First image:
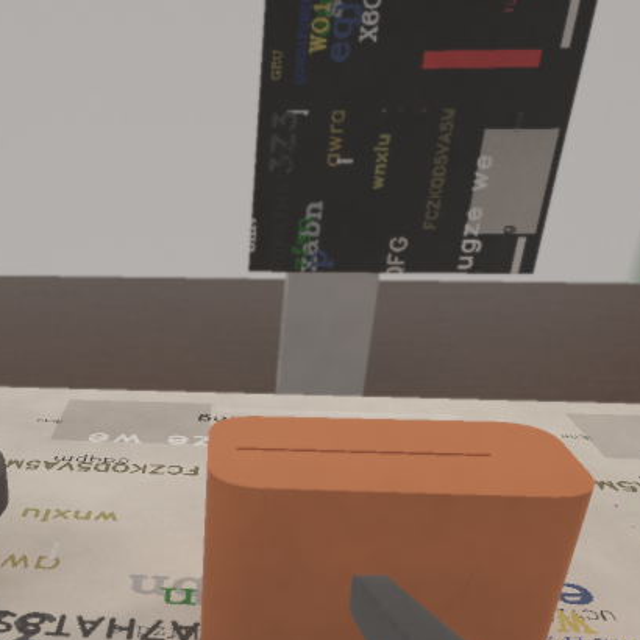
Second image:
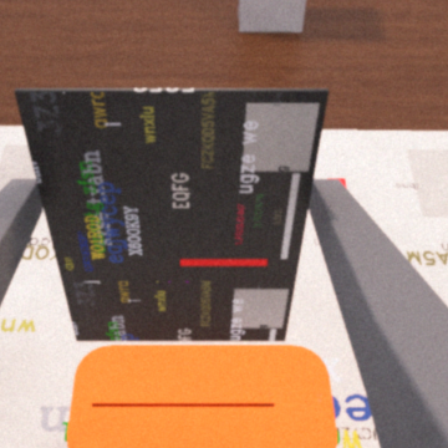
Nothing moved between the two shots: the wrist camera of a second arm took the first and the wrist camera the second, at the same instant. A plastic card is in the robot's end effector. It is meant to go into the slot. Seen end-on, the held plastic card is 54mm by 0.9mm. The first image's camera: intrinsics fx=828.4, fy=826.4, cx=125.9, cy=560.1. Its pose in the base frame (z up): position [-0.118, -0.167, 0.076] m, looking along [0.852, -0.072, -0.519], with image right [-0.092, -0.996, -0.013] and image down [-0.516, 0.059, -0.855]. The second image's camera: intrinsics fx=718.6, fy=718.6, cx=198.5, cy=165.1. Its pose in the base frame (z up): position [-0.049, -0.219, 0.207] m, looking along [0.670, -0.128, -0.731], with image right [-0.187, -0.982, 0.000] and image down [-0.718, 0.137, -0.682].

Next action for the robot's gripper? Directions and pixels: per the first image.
It's lined up and straight, so guide it straight in.
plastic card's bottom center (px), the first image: (388, 272)
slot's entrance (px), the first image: (362, 451)
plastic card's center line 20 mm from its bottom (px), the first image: (404, 159)
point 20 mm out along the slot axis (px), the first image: (375, 362)
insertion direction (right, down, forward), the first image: [0.01, 0.85, 0.52]
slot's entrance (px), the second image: (183, 405)
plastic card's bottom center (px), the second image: (180, 340)
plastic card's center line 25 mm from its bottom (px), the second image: (178, 287)
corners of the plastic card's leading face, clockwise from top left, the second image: (82, 339), (279, 339), (279, 342), (81, 342)
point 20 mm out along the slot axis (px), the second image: (182, 373)
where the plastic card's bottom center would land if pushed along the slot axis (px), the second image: (183, 404)
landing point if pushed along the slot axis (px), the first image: (362, 451)
